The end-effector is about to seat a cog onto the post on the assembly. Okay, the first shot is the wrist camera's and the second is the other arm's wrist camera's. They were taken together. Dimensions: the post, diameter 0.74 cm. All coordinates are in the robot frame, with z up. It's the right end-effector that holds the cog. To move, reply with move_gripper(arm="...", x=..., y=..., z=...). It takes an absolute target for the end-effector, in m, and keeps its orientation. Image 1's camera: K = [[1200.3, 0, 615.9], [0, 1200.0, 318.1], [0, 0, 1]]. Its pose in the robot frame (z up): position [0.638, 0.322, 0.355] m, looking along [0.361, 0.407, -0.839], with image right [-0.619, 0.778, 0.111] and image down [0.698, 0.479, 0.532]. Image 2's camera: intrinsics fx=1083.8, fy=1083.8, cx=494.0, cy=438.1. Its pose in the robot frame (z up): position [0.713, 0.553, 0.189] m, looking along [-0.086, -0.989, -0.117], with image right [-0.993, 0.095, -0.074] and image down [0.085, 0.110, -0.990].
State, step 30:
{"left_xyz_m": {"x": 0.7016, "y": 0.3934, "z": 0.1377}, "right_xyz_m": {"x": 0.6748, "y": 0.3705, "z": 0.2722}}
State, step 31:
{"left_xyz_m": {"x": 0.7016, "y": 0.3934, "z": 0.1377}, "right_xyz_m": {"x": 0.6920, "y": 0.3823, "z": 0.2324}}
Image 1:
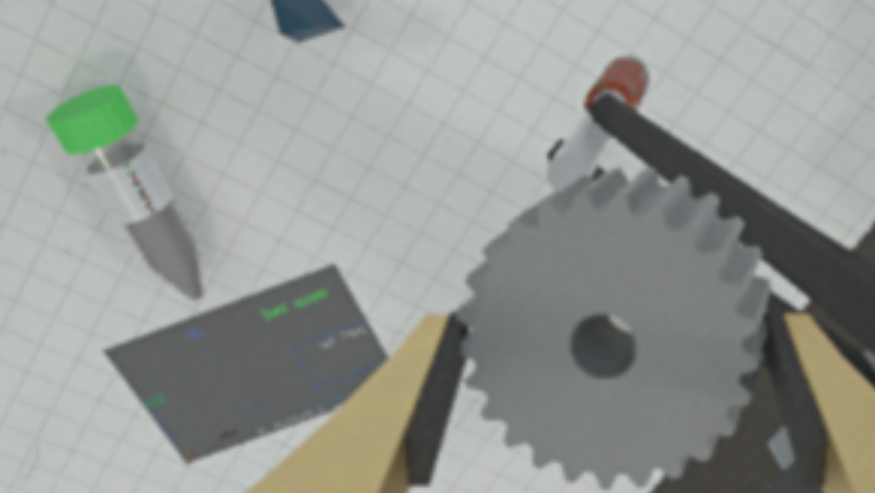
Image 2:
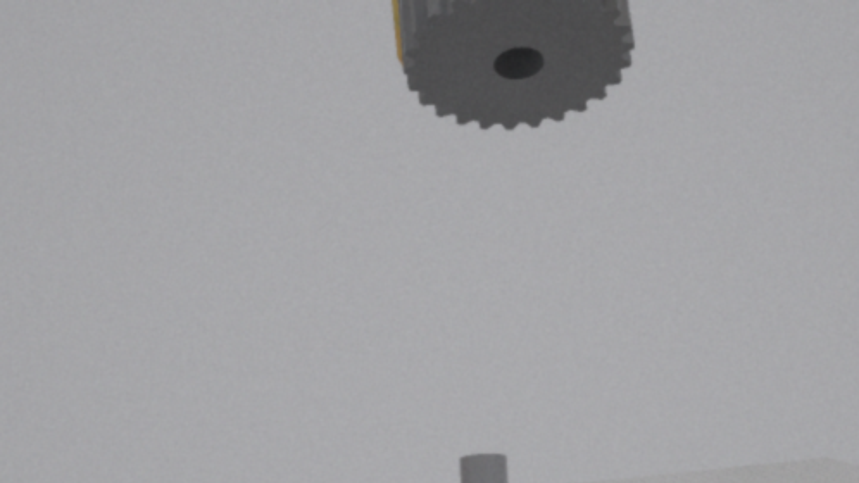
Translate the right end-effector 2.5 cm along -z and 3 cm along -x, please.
move_gripper(arm="right", x=0.6620, y=0.3823, z=0.2074)
